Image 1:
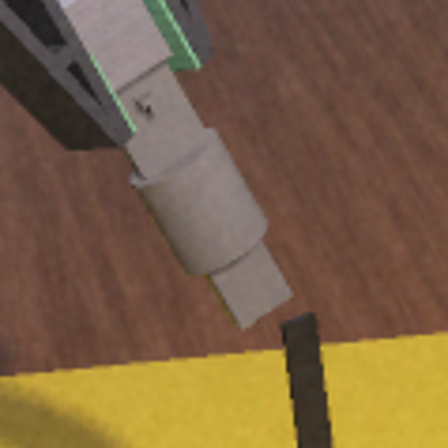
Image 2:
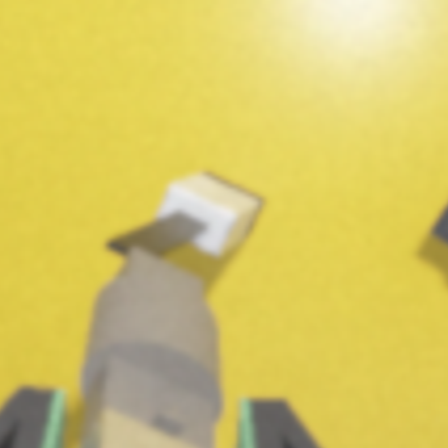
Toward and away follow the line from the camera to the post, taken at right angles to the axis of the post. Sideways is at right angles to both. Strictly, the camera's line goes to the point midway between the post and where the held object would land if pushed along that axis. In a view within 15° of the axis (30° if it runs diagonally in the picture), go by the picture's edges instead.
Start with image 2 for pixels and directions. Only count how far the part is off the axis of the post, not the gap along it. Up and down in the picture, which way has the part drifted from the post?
Down
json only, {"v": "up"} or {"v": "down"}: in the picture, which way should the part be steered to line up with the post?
{"v": "up"}
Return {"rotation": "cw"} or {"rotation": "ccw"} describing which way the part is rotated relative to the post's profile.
{"rotation": "cw"}
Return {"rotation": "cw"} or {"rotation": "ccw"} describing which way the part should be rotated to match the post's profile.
{"rotation": "ccw"}
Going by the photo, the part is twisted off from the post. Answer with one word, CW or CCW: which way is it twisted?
CW
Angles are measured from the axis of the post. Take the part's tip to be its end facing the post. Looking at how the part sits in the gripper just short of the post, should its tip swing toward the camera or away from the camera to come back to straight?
Its tip should swing 5° toward the camera.
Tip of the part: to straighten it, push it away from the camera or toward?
Toward
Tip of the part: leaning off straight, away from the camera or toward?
Away
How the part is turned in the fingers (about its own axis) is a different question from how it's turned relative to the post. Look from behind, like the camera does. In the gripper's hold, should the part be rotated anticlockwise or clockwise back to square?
It should be rotated anticlockwise by 26 degrees.
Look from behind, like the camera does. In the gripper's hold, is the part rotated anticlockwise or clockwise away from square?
It's rotated clockwise by 26 degrees.
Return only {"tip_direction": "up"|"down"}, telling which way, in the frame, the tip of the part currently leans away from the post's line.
{"tip_direction": "up"}
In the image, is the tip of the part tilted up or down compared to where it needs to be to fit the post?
up
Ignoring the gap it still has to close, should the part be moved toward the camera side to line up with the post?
No
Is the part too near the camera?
Yes
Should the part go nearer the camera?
No
